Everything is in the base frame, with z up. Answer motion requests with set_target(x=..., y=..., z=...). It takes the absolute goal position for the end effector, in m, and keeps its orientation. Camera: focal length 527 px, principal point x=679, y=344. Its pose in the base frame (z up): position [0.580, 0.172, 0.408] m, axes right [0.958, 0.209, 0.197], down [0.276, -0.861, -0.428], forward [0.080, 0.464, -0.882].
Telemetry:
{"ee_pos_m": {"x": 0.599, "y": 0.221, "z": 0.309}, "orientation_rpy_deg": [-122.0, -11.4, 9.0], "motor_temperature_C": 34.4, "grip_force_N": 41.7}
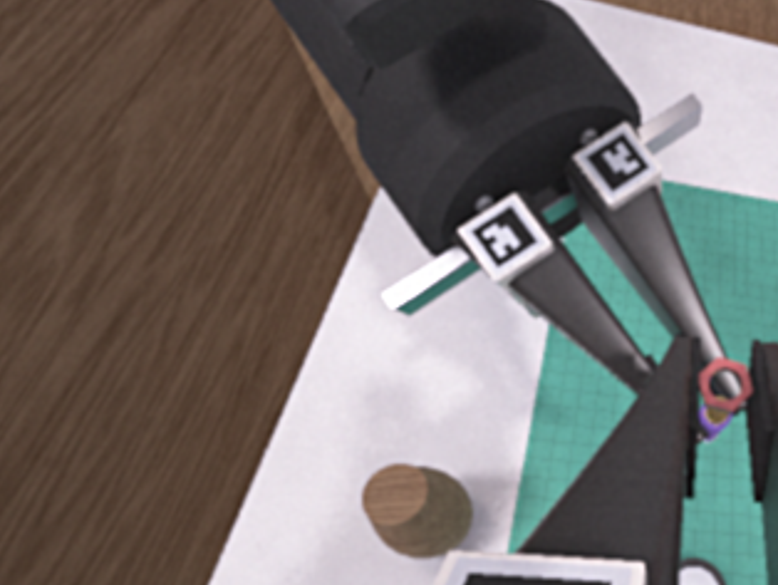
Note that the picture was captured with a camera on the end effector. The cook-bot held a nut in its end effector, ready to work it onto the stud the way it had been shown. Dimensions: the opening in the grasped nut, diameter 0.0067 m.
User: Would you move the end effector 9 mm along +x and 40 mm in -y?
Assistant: set_target(x=0.608, y=0.181, z=0.309)
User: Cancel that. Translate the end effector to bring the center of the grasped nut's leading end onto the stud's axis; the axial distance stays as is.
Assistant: set_target(x=0.600, y=0.219, z=0.309)
